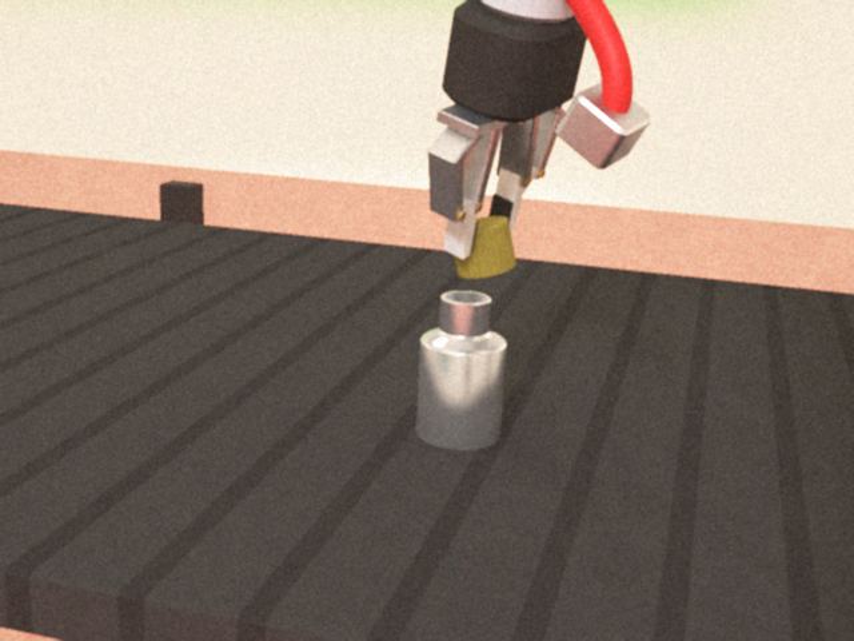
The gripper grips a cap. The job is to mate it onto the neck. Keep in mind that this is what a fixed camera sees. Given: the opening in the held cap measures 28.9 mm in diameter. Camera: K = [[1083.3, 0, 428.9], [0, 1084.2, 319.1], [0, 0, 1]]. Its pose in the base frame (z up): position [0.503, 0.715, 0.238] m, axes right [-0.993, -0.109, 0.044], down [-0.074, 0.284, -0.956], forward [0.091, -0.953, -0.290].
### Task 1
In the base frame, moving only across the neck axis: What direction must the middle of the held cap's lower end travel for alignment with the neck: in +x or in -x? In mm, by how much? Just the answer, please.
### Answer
+x, 10.0 mm
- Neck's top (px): (466, 297)

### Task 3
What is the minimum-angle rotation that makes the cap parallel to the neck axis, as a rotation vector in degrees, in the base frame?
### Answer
[3, -14, 0]
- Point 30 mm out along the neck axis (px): (469, 243)

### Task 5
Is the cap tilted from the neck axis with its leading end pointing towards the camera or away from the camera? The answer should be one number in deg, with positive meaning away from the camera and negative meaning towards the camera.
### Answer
2.7

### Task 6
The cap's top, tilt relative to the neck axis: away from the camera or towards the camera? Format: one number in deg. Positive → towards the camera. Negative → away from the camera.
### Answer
2.7
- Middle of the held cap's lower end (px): (487, 268)
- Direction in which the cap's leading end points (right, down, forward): [0.20, 0.93, 0.32]
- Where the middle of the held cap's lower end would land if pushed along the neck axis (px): (485, 294)
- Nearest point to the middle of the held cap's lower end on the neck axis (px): (467, 270)
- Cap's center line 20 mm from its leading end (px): (480, 233)
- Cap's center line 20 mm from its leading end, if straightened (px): (489, 232)

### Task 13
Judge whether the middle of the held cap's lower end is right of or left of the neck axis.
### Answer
Right

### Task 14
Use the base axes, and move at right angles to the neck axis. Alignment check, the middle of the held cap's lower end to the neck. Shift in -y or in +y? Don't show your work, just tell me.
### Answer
+y

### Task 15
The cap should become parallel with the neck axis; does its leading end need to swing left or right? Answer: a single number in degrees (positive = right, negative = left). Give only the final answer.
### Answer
-13.8

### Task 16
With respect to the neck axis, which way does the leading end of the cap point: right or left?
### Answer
Right

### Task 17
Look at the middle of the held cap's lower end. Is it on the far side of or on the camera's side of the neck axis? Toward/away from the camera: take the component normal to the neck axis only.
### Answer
Far side

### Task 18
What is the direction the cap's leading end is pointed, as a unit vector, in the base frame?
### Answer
[-0.24, -0.06, -0.97]
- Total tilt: 14.1°
